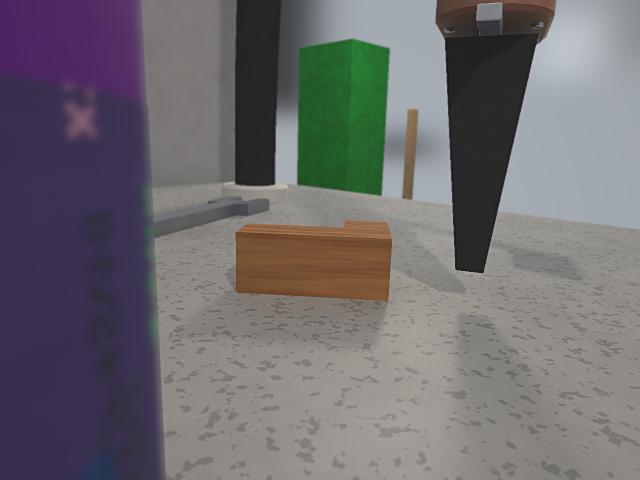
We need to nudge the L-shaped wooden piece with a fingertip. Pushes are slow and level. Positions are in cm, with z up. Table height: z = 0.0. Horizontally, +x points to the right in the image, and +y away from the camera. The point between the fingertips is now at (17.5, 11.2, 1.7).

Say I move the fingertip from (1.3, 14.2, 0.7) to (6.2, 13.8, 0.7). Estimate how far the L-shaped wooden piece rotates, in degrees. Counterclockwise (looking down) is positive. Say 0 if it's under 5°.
0
